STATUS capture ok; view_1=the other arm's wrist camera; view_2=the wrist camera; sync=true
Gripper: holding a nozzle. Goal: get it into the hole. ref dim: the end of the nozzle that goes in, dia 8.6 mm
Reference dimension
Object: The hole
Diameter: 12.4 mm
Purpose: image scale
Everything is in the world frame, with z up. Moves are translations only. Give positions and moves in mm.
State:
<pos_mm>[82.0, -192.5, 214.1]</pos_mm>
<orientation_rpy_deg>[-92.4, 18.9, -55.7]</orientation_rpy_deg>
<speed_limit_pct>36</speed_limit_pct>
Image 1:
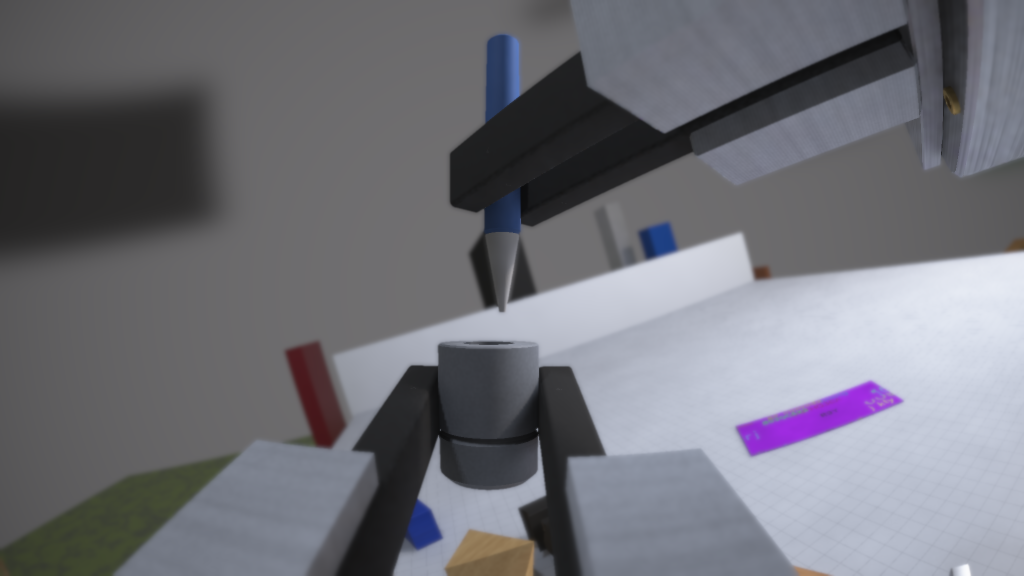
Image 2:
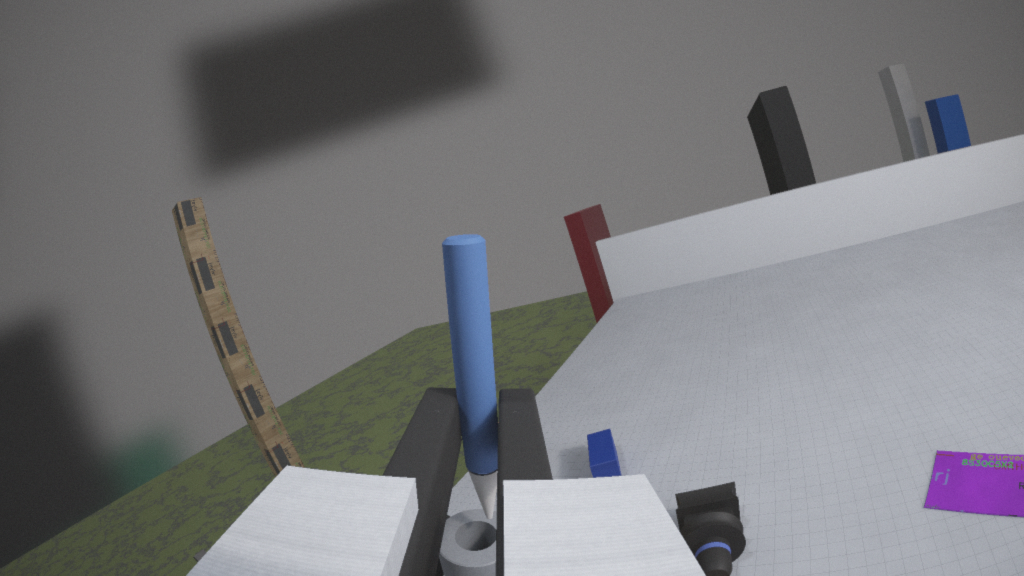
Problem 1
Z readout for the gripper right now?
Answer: 214.1 mm
